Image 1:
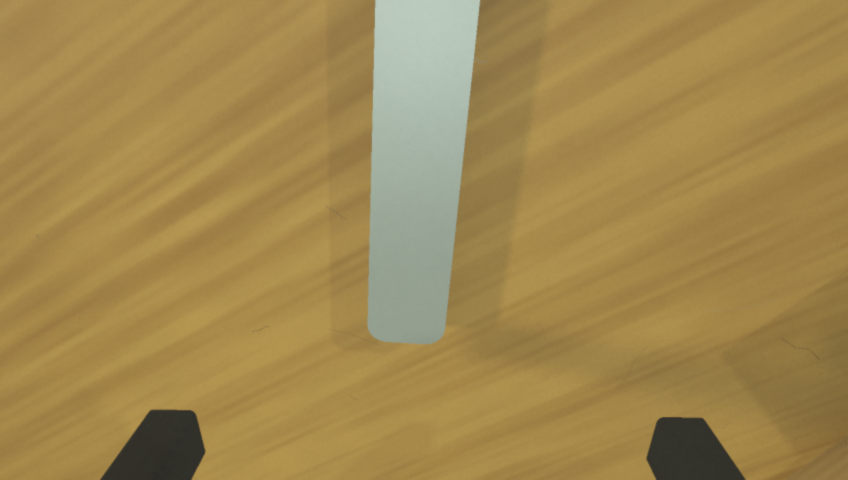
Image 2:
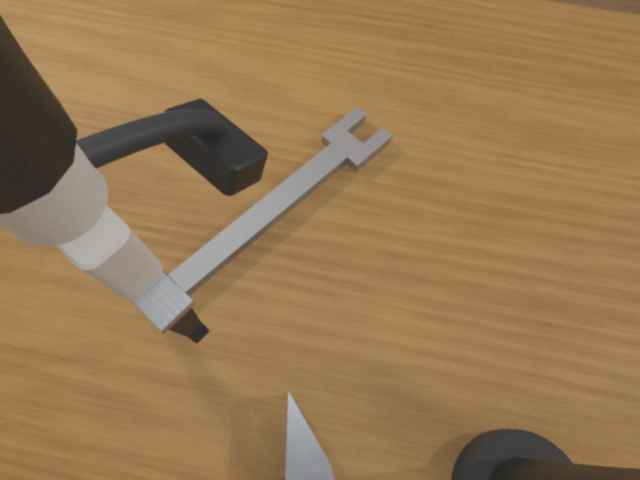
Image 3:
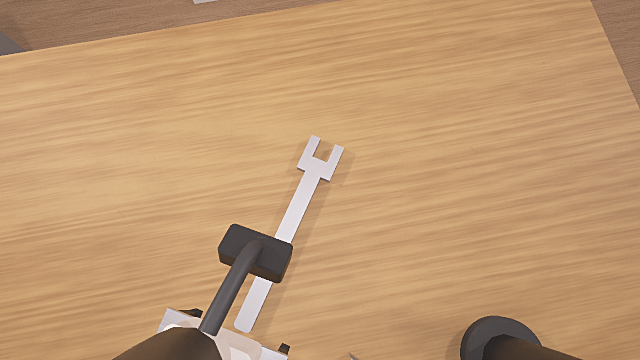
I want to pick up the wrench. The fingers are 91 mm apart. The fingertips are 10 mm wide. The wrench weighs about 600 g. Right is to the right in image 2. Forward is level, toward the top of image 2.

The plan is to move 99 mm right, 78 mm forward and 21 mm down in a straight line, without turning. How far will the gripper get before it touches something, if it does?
All the way
